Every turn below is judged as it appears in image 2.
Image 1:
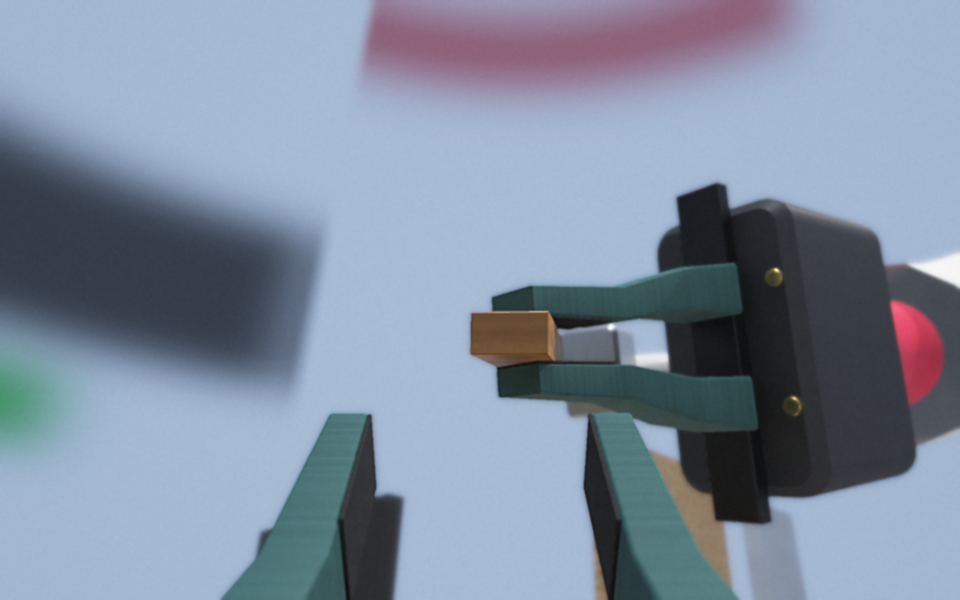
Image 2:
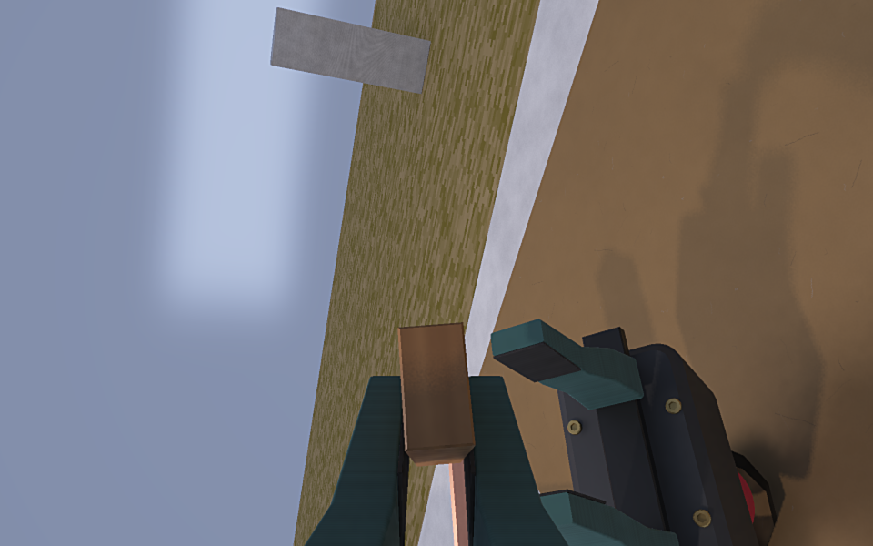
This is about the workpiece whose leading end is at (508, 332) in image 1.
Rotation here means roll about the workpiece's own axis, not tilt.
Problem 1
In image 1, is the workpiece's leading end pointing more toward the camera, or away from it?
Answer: toward
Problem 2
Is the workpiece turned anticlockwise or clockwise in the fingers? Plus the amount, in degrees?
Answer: 5 degrees anticlockwise
